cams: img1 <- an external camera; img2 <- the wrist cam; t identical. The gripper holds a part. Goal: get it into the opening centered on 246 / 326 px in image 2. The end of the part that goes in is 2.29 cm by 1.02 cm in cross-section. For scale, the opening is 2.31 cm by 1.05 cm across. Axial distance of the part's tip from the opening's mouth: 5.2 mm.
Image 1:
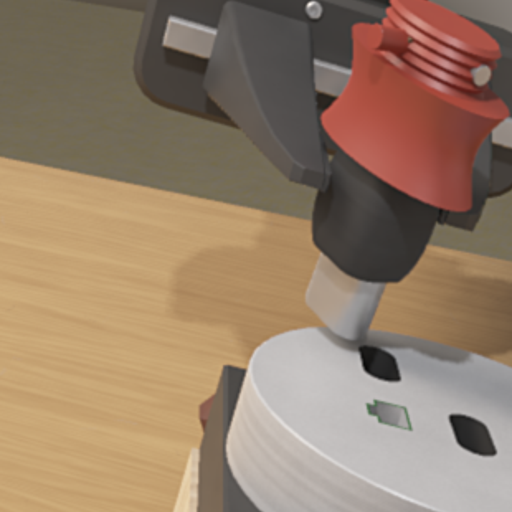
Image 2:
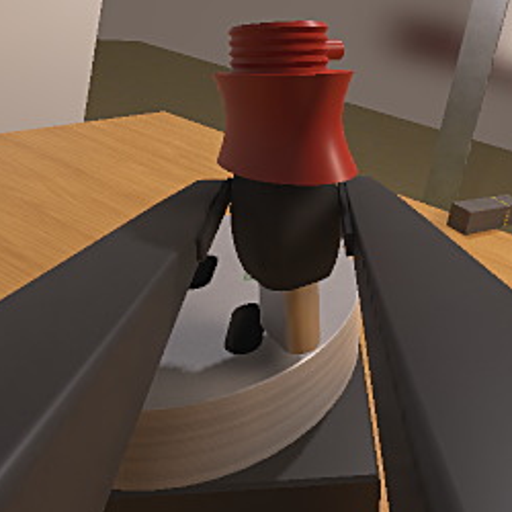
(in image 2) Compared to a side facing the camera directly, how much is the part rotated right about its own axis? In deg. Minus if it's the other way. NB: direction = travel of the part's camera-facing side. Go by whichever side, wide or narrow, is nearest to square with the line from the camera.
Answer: 26
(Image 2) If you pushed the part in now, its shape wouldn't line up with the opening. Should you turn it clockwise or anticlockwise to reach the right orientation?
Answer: Turn it clockwise.
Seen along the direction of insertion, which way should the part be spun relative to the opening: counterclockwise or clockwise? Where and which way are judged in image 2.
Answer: It should be spun clockwise.
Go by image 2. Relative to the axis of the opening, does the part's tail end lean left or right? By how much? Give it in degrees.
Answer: 1° left
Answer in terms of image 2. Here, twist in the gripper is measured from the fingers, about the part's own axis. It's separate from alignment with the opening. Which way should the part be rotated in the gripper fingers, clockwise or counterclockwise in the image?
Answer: Clockwise
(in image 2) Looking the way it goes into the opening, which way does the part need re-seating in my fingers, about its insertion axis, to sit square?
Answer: Clockwise
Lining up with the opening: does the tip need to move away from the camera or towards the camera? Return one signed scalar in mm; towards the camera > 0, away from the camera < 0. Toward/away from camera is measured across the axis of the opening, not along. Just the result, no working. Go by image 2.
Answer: -12.0
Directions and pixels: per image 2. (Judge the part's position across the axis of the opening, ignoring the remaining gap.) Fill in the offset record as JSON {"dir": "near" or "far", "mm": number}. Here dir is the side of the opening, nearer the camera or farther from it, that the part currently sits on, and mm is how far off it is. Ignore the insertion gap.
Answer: {"dir": "near", "mm": 12.0}
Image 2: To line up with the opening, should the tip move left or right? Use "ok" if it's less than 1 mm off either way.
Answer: left
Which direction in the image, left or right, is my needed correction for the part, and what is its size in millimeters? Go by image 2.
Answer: Left, 11.8 mm
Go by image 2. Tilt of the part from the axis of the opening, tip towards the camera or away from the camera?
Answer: towards
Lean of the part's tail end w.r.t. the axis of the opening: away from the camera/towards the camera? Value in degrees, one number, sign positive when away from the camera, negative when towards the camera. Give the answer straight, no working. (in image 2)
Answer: 6
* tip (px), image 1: [334, 318]
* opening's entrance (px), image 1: [379, 363]
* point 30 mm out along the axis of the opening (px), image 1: [415, 257]
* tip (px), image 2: [289, 332]
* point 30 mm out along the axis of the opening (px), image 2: [243, 229]
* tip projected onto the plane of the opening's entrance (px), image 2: [289, 350]
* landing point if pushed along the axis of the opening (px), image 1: [328, 336]
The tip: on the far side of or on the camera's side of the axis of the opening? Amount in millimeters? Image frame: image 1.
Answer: 8.0 mm to the far side
